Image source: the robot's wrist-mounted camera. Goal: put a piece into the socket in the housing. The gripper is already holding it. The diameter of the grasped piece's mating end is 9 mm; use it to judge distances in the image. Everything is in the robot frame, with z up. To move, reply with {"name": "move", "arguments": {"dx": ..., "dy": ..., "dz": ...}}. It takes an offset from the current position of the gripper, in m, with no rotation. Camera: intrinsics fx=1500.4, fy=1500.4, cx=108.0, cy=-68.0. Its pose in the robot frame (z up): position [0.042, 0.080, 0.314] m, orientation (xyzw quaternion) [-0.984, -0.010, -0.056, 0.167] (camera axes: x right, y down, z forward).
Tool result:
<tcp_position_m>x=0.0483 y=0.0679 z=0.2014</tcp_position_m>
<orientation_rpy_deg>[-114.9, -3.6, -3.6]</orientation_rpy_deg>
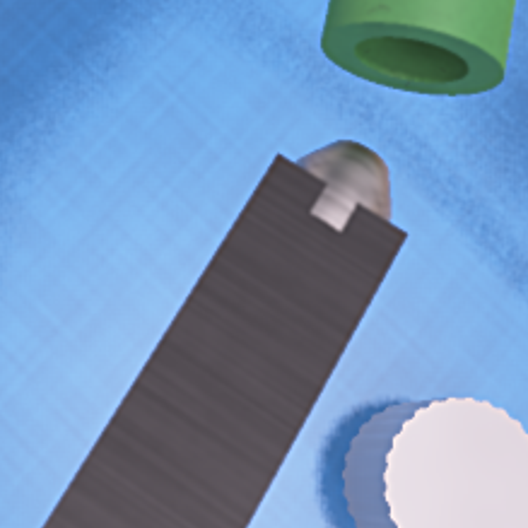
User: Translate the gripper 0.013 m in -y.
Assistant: {"name": "move", "arguments": {"dx": 0.0000, "dy": -0.0130, "dz": 0.0000}}
